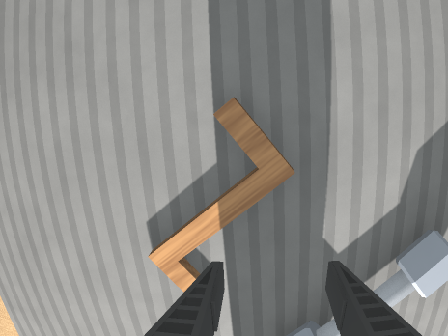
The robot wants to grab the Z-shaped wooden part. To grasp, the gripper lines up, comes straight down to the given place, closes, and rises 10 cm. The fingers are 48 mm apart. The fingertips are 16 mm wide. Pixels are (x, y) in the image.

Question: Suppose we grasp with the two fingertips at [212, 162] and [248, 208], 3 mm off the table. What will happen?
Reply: It's held firmly, and lifts cleanly.
